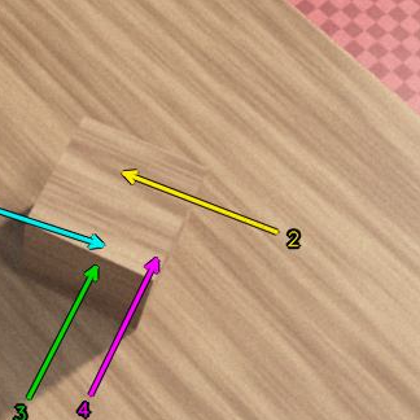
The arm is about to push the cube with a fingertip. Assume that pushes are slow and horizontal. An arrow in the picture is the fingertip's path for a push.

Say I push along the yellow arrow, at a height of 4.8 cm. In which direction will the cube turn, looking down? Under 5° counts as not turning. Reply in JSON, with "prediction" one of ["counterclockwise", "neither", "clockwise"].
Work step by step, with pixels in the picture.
The push goes from (276, 232) to (124, 173).
In the picture, it goes mostly left.
The center of mass is at (110, 225). Projected to the push's height, it's at (116, 200).
The push's line passes above the center of mass.
Pushing left, above the center of mass, turns it counterclockwise.
Answer: {"prediction": "counterclockwise"}
